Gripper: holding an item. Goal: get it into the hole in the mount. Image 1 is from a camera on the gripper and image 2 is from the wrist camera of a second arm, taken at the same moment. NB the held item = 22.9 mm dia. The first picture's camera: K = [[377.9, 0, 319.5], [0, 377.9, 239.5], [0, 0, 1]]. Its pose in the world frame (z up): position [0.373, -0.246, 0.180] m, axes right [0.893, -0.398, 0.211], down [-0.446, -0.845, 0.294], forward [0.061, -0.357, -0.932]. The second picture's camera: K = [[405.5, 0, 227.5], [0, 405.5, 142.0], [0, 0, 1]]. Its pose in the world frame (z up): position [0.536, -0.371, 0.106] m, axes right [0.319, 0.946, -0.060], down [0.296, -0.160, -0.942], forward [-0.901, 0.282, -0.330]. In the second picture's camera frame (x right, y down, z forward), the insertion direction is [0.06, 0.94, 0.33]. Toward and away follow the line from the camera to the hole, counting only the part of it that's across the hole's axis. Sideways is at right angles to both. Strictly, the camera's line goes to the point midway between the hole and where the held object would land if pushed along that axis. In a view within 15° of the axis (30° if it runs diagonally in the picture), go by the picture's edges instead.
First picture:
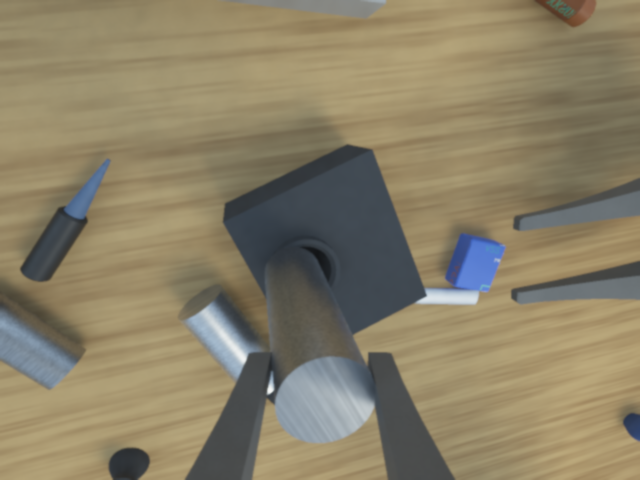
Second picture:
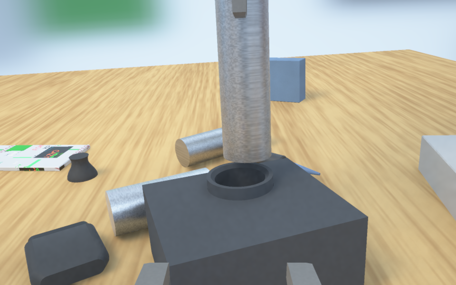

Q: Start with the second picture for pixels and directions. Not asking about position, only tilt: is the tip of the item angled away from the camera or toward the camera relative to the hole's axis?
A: Toward
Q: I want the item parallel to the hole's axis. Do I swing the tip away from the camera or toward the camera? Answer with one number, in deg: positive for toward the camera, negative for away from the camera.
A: -2.4
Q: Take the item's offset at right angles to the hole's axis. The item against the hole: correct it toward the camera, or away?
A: toward the camera
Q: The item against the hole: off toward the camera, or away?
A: away
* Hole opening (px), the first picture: (305, 273)
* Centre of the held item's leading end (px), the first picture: (292, 273)
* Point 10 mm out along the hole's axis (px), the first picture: (310, 282)
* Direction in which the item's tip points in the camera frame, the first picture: [-0.17, -0.29, 0.94]
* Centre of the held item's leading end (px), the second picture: (247, 154)
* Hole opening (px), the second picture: (239, 174)
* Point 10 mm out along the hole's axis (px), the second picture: (238, 154)
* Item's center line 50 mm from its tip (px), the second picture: (243, 47)
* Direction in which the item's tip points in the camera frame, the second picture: [0.05, 0.96, 0.29]
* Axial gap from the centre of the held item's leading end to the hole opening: 7.0 mm
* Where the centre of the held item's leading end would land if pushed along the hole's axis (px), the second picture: (248, 168)
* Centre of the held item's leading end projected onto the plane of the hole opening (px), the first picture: (290, 267)
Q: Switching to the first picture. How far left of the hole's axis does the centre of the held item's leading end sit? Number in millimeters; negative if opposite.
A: 5.1
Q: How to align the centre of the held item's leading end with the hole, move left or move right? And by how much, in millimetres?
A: Right, 5.1 mm
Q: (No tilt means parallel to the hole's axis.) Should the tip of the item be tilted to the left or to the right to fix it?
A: The tip should be tilted to the left.
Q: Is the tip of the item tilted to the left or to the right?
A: The tip is tilted to the right.
